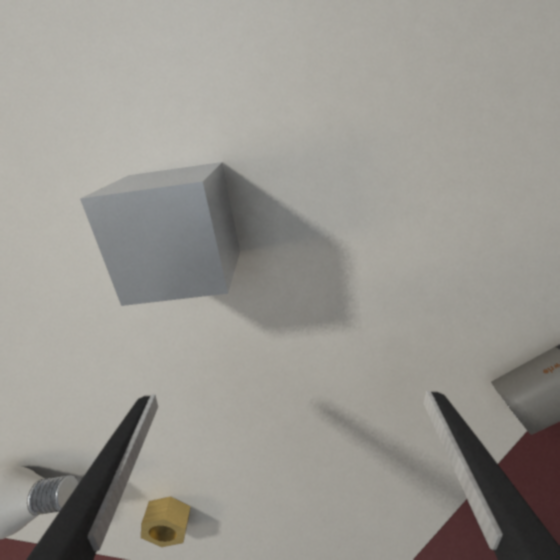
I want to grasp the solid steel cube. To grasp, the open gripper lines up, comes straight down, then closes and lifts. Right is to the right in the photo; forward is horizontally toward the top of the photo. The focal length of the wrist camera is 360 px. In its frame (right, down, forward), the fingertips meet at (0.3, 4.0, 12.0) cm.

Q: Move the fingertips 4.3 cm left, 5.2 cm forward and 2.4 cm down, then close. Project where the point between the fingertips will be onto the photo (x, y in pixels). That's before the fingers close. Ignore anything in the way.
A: (161, 225)

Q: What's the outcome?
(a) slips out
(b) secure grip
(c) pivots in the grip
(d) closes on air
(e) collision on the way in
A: b
